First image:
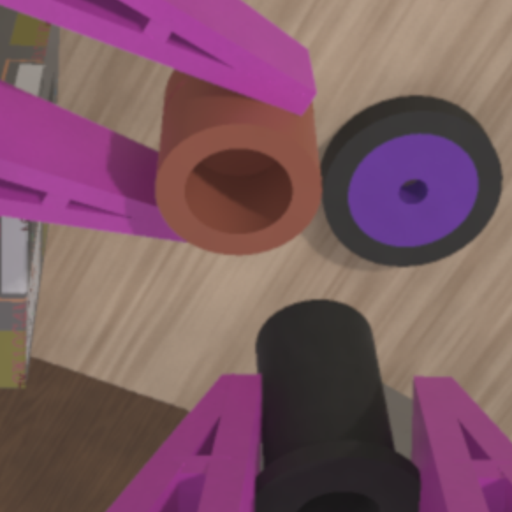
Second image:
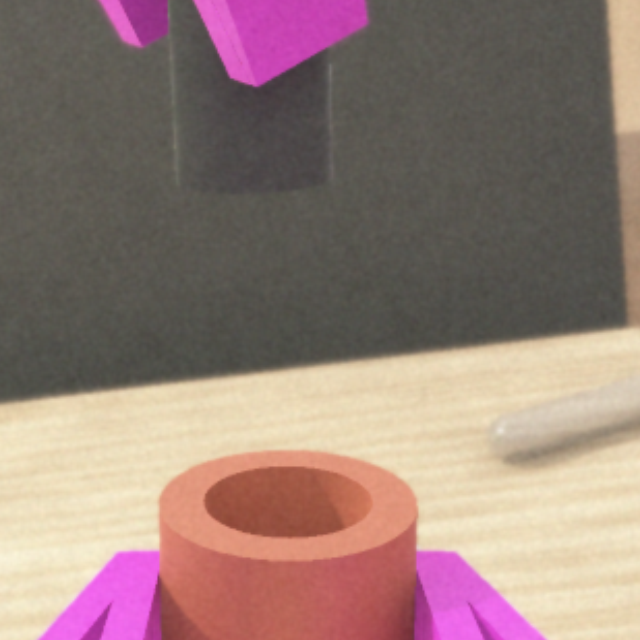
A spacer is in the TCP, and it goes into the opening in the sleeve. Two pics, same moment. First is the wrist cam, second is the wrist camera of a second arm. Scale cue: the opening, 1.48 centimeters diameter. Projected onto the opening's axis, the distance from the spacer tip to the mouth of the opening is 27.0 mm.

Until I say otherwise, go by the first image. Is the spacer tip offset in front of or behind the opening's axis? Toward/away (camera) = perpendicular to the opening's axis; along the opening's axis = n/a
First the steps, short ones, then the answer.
The first image: tip at (314, 343), opening at (238, 192)
The second image: tip at (254, 179), opening at (287, 500)
Let g be the gap along the axis, d the offset away from the first image's camera, and s the offset to the right in the first image
s ≈ 8.7 mm
In the first image it looks 17.8 mm out along the axis: 0.61 g + 0.79 d - 0.04 s = 17.8
In the second image it looks 28.0 mm out along the axis: 0.91 g + 0.23 d + 0.35 s = 28.0
Solving: g = 26.9 mm, d = 2.2 mm
Final answer: Behind
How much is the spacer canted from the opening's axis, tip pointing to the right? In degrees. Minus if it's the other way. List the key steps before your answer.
Tip at (314, 343)
20 mm back along its center line: (332, 482)
If it were straight, that would be at (325, 485)
The difference has a component of 6.9 px to the right
At about 9.72 px/mm, that's 6.9 / 9.72 = 0.7 mm
Its back end leans asin(0.7 / 20) = 2° that way, so its tip points to the left
Final answer: -2
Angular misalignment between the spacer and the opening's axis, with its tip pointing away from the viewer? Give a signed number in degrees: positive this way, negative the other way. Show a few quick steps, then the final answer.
Tip at (314, 343)
20 mm back along its center line: (332, 482)
If it were straight, that would be at (325, 485)
The difference has a component of 2.1 px toward the viewer
At about 6.35 px/mm, that's 2.1 / 6.35 = 0.3 mm
Its back end leans asin(0.3 / 20) = 1° that way, so its tip points away from the viewer
Final answer: 1
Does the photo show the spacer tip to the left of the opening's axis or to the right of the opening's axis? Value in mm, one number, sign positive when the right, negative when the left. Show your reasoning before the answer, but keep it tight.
Tip at (314, 343), opening at (238, 192)
Gap along the axis ≈ 27.0 mm
Pushed straight in, it lands at (302, 200)
Its miss has a component of 63.7 px to the right
Scale that way ≈ 7.3 px/mm
Offset = 63.7 / 7.3 = 8.7 mm
Final answer: 8.7
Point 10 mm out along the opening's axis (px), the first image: (239, 240)
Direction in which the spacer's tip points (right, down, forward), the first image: [-0.08, -0.52, 0.85]
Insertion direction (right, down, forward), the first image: [-0.05, -0.54, 0.84]
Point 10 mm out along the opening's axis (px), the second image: (288, 392)
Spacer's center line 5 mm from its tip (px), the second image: (252, 123)
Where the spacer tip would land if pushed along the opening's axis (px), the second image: (254, 461)
